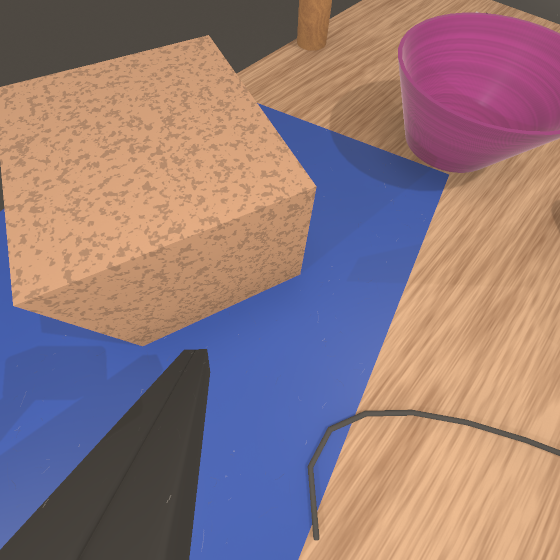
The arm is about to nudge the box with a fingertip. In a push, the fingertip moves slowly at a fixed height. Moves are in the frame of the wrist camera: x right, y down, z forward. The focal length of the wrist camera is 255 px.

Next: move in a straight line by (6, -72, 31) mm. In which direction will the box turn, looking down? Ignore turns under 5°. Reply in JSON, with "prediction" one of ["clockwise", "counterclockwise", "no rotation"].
{"prediction": "counterclockwise"}

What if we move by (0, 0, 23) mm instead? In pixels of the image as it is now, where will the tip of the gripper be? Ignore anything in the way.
(212, 345)

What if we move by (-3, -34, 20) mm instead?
(204, 281)

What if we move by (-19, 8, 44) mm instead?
(189, 349)

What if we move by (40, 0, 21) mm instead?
(288, 346)

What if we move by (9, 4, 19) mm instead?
(228, 355)

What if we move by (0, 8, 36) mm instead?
(218, 353)

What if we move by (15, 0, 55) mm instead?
(247, 333)
